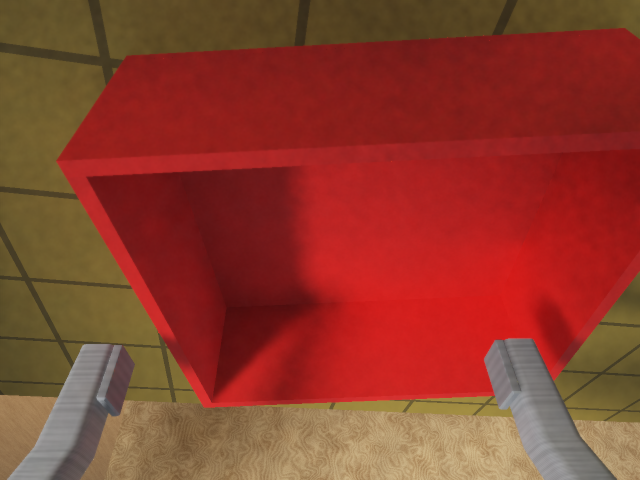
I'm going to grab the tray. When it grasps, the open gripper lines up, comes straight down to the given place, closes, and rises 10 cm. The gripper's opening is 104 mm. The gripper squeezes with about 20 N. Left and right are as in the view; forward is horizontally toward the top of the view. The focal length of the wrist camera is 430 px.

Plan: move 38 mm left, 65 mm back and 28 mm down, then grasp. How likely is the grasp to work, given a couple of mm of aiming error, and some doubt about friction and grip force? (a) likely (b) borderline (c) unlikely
c

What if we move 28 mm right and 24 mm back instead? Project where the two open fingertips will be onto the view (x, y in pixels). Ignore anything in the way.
(239, 388) and (551, 383)
